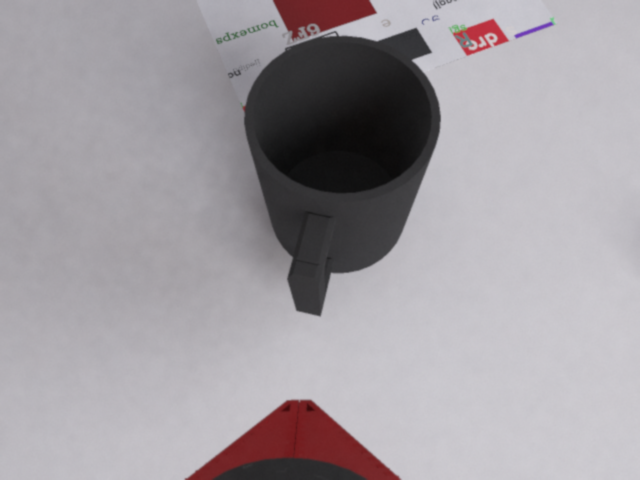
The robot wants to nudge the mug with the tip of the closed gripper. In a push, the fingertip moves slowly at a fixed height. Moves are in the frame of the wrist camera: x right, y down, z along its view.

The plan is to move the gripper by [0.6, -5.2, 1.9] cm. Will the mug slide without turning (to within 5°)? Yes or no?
Yes
